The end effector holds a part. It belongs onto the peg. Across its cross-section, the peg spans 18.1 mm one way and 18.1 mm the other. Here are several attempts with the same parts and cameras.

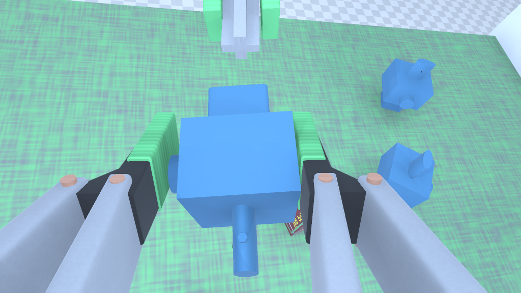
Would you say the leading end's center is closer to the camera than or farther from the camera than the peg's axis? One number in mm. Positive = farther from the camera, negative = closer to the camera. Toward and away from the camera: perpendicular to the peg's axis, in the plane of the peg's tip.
9
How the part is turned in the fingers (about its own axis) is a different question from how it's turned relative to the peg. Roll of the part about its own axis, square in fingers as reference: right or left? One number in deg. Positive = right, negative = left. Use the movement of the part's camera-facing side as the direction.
-2
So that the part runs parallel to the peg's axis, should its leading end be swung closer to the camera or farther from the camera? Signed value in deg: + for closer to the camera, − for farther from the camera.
8
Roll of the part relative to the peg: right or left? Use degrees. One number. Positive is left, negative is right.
2
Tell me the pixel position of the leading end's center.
(240, 101)
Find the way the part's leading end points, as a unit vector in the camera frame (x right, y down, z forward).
[-0.06, -0.90, 0.44]
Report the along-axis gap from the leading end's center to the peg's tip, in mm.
24 mm

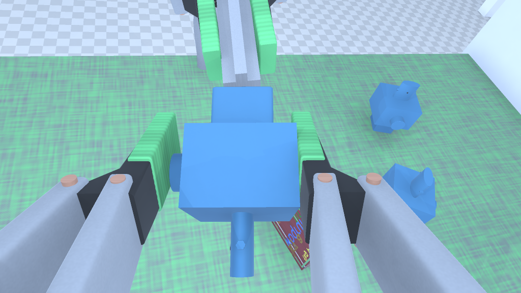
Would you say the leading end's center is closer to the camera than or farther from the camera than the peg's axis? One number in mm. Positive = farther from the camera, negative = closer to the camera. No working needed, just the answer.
0
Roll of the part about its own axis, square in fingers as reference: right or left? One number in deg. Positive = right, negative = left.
0
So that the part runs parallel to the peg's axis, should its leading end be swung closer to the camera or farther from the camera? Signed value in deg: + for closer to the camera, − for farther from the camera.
-5
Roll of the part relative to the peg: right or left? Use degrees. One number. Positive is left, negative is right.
0
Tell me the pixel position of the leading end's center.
(243, 100)
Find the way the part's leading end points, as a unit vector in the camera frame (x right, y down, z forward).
[-0.01, -0.95, 0.32]
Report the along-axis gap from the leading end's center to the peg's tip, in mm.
9 mm

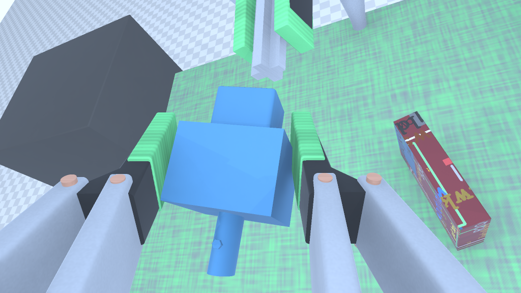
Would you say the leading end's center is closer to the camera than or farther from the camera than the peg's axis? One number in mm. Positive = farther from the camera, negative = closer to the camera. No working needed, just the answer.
-7
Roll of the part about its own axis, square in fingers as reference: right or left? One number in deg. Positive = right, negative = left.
-13
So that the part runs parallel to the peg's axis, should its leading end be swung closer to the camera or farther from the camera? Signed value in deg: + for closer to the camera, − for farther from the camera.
-2
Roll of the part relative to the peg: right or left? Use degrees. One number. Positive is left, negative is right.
-27
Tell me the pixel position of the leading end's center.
(252, 99)
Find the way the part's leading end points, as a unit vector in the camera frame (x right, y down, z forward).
[0.16, -0.95, 0.27]
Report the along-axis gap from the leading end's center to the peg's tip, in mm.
19 mm

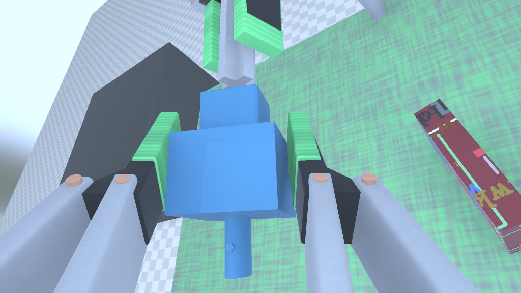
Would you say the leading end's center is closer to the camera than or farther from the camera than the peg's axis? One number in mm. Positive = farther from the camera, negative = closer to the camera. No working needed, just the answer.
0
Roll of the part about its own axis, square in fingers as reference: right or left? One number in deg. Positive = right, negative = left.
-13
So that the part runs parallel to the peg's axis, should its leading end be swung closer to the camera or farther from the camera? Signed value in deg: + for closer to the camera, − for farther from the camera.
-3
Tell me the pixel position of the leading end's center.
(236, 99)
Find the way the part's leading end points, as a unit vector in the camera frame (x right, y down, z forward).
[-0.03, -0.96, 0.27]
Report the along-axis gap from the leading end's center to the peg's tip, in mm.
8 mm

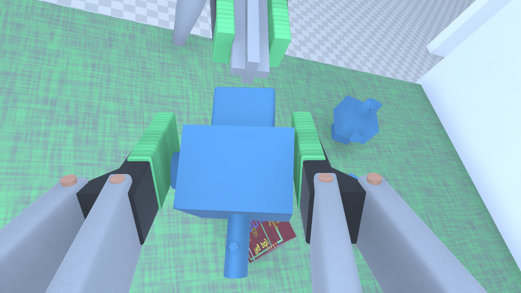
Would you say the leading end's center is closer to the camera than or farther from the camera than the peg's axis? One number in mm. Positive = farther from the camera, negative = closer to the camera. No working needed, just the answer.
2
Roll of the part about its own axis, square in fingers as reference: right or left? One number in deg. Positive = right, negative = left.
-3
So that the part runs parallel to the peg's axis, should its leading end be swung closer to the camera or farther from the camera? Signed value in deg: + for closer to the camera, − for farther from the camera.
-6
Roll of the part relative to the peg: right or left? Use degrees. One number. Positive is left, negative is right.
16
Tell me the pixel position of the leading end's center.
(247, 99)
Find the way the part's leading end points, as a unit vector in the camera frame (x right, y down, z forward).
[0.05, -0.96, 0.27]
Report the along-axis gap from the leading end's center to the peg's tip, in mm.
13 mm

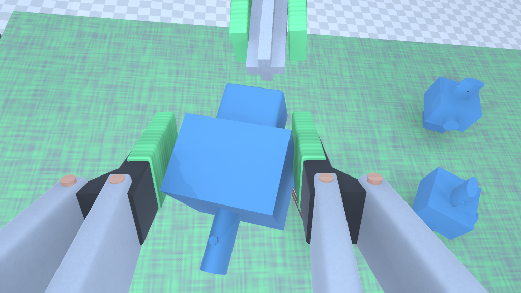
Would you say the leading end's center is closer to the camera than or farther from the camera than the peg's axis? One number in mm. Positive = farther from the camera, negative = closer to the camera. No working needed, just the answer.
6
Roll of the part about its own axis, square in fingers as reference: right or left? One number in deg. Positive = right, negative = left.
-9
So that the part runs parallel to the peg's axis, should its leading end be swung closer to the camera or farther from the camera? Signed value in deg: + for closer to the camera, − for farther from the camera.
-2
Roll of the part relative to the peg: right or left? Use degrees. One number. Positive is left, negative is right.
3
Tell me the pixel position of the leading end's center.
(258, 100)
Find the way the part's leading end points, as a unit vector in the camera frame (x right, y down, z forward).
[0.23, -0.92, 0.31]
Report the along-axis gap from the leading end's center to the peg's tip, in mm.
13 mm

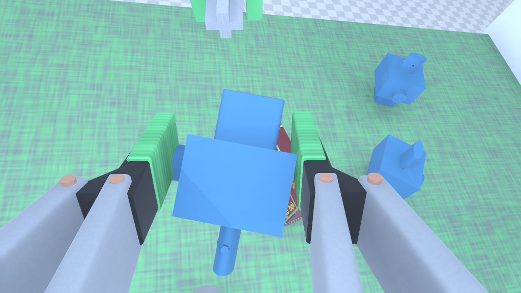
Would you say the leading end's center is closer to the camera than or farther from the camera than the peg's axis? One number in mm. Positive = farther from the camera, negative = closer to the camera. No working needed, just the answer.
2
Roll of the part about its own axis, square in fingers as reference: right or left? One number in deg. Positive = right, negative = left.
-2
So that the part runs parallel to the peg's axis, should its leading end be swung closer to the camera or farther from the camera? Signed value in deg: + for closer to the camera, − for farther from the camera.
-19
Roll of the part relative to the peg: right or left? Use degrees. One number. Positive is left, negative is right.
0
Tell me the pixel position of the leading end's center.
(255, 99)
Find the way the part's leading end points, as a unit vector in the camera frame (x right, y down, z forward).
[0.18, -0.98, 0.01]
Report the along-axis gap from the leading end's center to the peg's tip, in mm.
38 mm

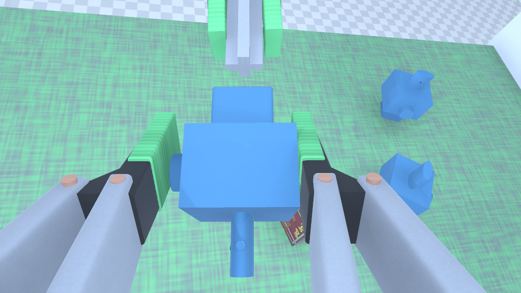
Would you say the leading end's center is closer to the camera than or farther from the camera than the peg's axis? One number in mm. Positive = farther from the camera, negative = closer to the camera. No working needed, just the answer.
0
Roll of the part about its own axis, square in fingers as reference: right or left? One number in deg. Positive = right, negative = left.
0
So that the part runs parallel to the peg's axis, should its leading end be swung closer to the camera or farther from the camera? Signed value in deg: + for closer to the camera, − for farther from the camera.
0
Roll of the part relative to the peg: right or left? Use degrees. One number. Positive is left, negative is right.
0
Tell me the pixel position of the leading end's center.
(243, 100)
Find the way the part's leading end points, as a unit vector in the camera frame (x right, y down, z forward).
[-0.01, -0.95, 0.32]
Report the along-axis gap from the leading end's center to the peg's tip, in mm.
18 mm
